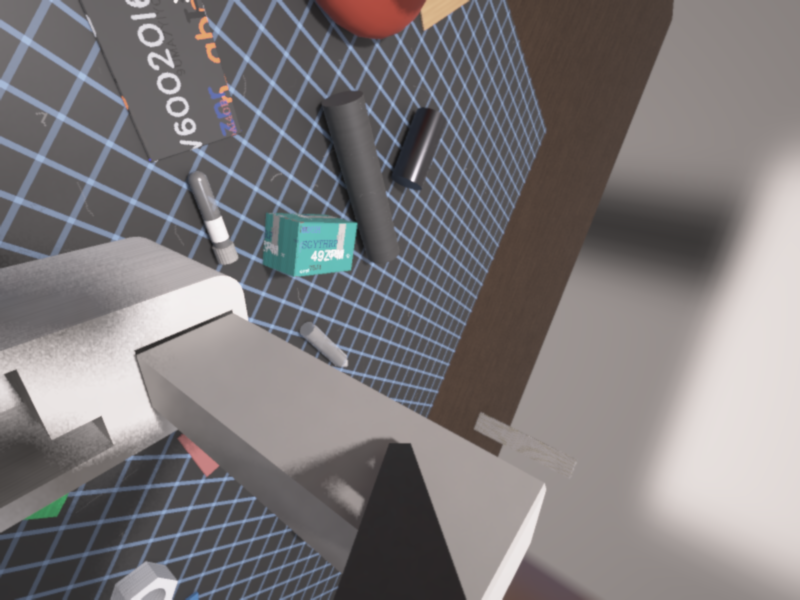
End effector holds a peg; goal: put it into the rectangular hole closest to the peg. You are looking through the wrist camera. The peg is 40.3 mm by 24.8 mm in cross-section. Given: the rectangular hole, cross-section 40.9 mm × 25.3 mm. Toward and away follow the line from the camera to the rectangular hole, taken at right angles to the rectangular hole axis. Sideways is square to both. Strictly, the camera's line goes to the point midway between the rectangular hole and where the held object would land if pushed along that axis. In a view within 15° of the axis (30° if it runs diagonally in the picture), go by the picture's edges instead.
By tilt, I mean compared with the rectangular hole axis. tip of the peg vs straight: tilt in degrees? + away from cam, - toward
-2°
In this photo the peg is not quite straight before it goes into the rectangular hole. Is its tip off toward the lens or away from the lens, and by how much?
Toward the lens, 2°
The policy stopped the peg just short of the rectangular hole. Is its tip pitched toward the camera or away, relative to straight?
Its tip is pitched toward the camera.
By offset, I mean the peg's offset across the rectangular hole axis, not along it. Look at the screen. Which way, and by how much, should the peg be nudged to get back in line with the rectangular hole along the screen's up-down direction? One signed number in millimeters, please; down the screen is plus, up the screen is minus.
-0.9 mm
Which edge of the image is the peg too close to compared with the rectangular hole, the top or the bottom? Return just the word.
bottom
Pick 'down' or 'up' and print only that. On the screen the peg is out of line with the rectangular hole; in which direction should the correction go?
up
